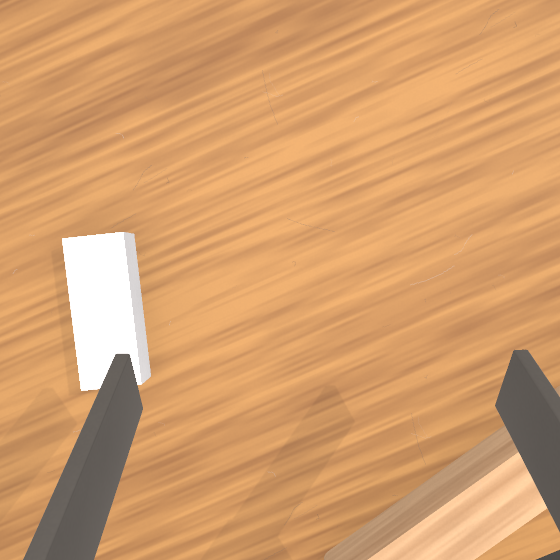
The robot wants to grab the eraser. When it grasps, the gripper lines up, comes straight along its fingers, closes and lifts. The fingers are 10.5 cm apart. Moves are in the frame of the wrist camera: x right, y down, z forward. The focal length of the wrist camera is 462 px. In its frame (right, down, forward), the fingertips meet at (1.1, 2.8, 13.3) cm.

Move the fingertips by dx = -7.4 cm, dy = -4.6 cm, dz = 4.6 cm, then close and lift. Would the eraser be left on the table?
No

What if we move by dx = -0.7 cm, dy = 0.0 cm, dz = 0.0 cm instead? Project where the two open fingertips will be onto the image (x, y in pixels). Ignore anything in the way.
(113, 380) and (477, 376)
